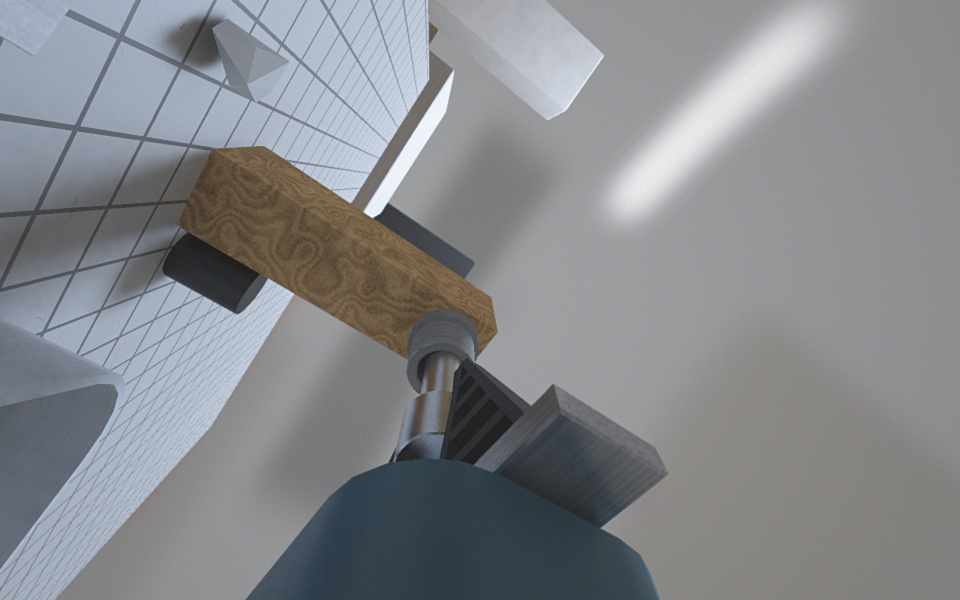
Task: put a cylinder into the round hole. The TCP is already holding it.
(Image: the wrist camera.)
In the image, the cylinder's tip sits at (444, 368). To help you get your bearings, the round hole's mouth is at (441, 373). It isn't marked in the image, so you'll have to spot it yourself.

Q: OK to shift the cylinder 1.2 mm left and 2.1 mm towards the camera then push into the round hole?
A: No. That move goes the wrong way. Shift the cylinder 1.2 mm left and 2.1 mm away from the camera. Then slide it straight in.
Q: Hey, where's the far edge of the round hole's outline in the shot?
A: (439, 393)
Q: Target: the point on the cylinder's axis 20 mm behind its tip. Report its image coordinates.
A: (442, 401)
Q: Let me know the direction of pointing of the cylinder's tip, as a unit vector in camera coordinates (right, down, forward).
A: [-0.04, -0.37, 0.93]
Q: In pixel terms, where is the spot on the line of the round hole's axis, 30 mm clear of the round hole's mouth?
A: (436, 427)
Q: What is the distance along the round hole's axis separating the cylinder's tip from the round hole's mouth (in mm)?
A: 0.2
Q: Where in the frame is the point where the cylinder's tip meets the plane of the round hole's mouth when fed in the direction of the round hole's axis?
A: (444, 368)
